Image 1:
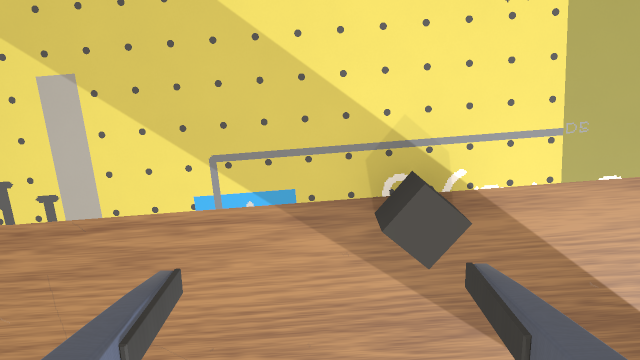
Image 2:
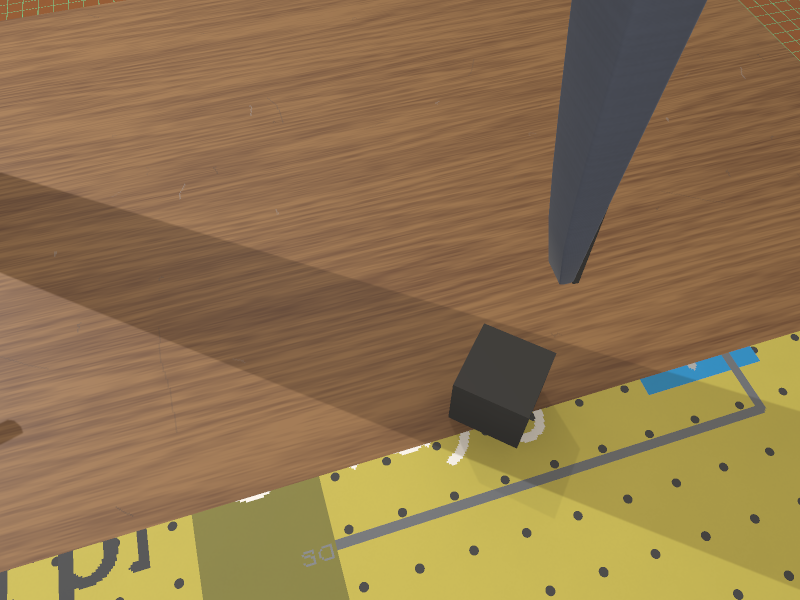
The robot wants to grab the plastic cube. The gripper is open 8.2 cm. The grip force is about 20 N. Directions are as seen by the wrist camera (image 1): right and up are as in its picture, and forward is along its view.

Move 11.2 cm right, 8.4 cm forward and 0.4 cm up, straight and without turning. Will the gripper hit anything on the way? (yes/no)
yes
